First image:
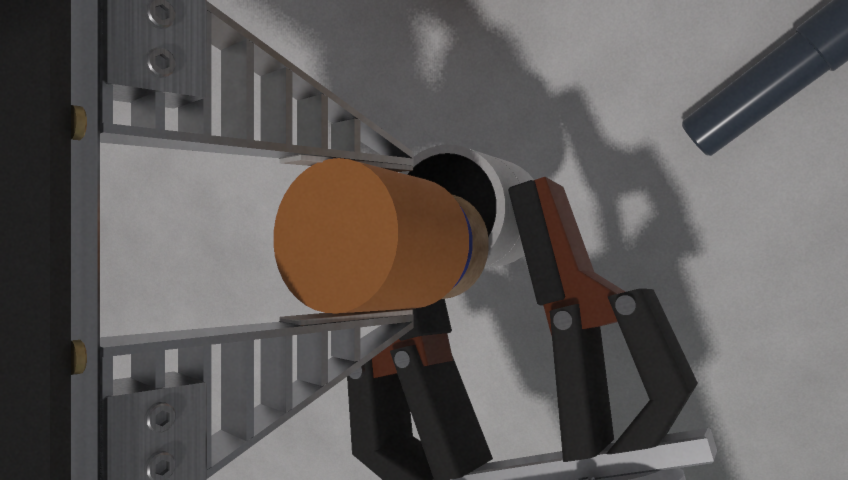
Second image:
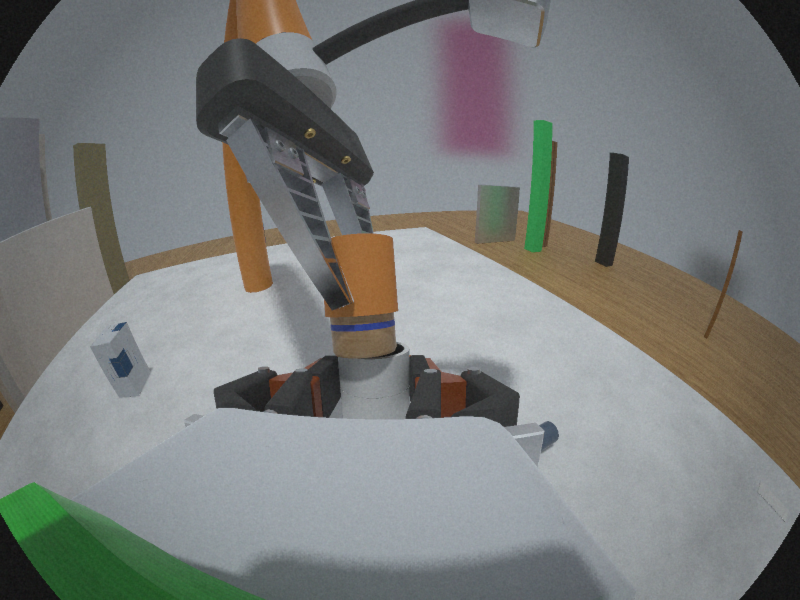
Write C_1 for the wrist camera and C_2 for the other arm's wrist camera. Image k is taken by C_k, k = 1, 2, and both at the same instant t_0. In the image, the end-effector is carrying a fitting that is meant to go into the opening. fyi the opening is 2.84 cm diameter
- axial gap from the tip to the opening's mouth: 0.14 cm
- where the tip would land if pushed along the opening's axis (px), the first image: (445, 246)
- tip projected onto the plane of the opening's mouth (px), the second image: (365, 354)
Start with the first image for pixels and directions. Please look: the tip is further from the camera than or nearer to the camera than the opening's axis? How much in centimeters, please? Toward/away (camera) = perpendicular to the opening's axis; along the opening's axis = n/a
0.06 cm nearer
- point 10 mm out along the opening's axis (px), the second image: (372, 327)
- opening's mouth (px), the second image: (373, 348)
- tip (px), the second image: (365, 351)
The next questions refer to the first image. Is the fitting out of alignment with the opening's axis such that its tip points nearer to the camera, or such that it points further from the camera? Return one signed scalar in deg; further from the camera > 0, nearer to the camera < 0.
-5
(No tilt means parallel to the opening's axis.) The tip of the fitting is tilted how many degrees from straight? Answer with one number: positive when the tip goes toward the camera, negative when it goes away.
+5°
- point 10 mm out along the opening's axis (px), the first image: (428, 206)
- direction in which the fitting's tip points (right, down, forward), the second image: [0.07, 1.00, 0.02]
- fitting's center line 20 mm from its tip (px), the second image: (361, 304)
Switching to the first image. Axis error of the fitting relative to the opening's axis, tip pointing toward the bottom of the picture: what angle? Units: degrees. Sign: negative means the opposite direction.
3
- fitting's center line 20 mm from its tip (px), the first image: (402, 242)
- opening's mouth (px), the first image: (444, 208)
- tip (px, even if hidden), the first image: (443, 246)
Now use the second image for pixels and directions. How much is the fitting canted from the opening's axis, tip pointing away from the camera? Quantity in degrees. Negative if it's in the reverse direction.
-5
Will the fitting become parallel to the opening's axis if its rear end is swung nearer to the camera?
yes
